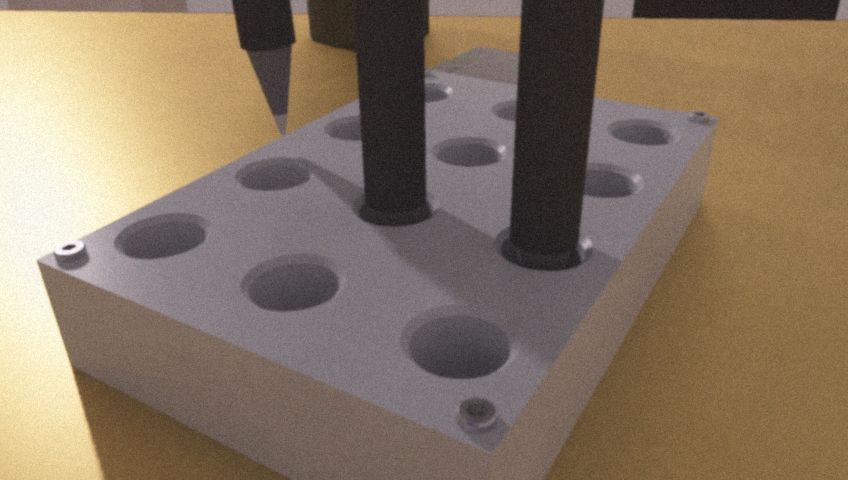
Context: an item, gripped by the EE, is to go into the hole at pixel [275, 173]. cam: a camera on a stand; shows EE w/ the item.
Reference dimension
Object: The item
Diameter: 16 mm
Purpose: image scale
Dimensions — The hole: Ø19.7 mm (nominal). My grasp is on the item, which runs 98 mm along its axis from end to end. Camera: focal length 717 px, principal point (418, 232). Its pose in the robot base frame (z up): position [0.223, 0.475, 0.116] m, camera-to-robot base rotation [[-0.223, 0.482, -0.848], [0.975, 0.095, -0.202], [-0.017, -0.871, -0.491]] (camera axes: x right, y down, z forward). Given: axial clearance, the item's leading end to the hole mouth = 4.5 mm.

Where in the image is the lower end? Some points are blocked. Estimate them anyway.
(283, 134)
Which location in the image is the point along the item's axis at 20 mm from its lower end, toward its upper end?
(272, 70)
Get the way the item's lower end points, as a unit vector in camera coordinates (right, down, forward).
[0.06, 0.87, 0.49]
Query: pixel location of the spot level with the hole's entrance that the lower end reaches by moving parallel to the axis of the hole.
(285, 148)
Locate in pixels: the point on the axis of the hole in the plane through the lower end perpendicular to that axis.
(273, 158)
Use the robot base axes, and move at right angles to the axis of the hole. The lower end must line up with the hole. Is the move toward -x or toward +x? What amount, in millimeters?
17.9 mm +x
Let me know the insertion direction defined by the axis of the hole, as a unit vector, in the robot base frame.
[0.00, 0.00, -1.00]
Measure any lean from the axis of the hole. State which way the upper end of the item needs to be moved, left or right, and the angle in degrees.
Right, 3 degrees
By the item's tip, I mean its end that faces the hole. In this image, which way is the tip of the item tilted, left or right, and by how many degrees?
Right, 3 degrees
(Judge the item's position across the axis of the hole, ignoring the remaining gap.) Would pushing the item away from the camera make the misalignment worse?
Yes
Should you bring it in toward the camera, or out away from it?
In toward the camera
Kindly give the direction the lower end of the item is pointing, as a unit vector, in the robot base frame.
[-0.01, 0.05, -1.00]
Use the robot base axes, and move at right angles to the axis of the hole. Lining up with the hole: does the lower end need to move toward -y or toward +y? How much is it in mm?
4.4 mm +y
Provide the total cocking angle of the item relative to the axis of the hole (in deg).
3
